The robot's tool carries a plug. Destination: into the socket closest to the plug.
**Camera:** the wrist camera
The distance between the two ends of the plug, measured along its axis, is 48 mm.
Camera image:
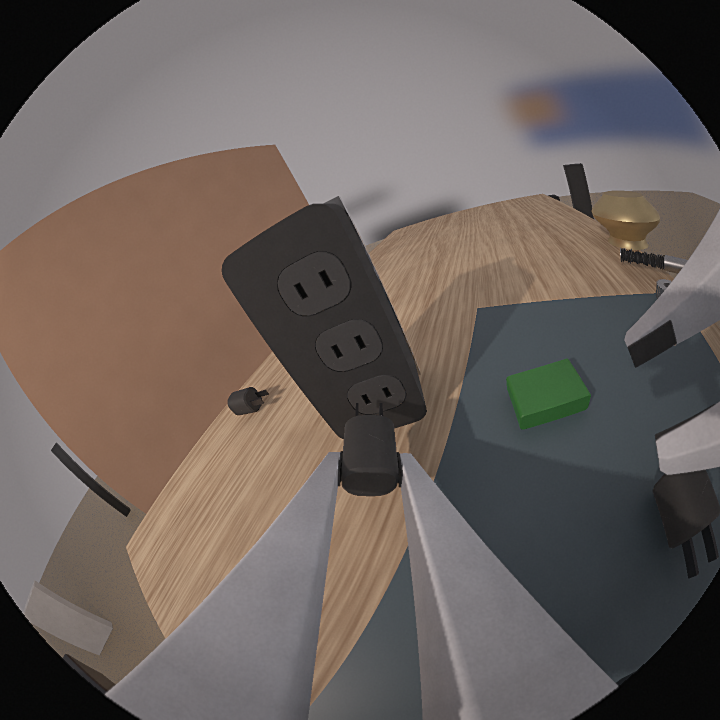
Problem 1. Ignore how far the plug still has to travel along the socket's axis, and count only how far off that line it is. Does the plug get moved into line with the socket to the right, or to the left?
right
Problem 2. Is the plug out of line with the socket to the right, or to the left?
left
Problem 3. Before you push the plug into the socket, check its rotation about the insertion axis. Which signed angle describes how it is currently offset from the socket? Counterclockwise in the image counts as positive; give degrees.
-25.6°
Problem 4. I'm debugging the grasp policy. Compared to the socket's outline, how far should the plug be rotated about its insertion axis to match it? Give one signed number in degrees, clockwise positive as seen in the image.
-25.6°
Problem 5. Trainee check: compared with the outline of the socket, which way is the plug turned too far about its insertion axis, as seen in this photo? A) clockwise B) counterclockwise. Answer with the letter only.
A
